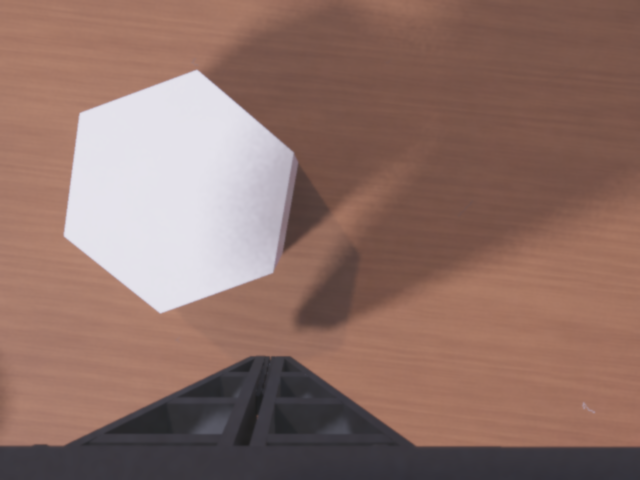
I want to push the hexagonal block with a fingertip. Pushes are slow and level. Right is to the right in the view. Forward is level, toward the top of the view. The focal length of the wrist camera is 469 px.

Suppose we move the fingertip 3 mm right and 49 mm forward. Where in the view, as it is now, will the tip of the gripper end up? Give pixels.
[280, 161]

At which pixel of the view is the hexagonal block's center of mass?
[196, 194]

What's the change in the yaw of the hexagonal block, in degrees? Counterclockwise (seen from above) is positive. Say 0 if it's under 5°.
31

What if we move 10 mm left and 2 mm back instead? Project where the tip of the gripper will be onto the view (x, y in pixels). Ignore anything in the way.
[228, 373]
